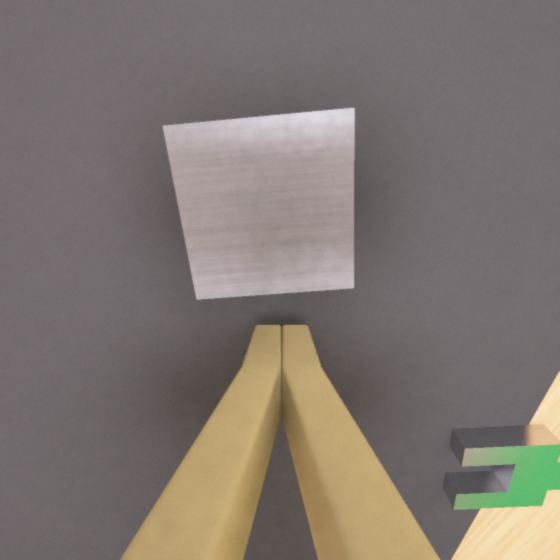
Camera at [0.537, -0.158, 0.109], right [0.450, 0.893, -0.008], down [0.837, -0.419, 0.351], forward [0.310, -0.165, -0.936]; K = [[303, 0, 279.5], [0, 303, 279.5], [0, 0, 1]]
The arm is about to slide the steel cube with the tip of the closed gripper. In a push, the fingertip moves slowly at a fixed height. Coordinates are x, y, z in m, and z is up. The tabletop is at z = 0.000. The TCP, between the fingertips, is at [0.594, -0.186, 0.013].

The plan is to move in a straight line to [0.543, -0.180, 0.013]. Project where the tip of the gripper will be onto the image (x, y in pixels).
[225, 216]

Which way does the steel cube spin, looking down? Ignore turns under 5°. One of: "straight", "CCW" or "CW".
CW
